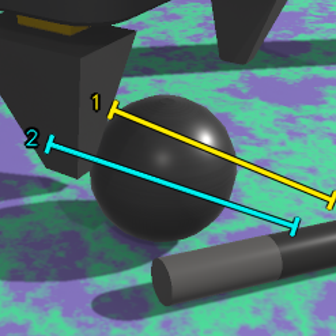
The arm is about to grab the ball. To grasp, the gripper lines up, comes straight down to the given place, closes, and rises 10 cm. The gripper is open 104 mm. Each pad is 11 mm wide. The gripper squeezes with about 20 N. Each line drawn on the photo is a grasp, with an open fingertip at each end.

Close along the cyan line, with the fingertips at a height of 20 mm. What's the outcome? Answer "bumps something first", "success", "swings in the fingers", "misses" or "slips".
success
